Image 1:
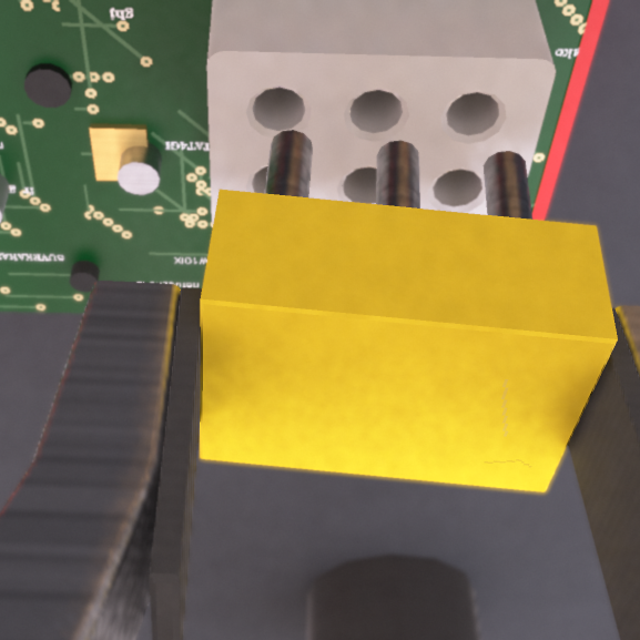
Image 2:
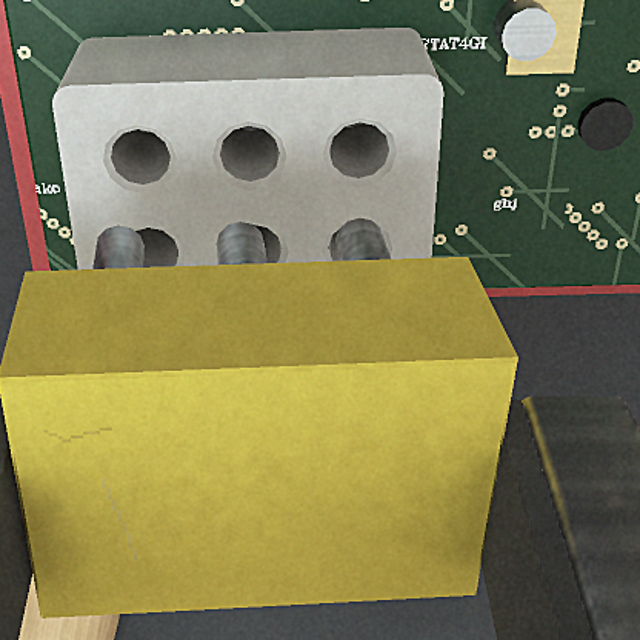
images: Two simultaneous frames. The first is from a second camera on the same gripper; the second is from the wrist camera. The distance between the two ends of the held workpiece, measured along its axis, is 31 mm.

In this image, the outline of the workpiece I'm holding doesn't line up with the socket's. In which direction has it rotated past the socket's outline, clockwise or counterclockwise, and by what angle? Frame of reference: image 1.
Clockwise, 2°.

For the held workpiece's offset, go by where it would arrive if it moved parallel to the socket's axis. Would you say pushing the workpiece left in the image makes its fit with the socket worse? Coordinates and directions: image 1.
No

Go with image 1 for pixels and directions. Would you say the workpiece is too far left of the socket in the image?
No

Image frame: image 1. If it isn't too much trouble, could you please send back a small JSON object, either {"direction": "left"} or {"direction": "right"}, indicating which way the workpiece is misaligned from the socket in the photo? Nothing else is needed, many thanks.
{"direction": "right"}

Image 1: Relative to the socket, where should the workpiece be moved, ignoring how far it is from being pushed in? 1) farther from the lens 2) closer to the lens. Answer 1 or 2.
1

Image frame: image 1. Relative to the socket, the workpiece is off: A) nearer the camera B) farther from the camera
A

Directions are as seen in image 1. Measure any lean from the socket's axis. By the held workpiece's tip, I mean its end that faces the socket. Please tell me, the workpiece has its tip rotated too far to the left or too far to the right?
Too far to the right.
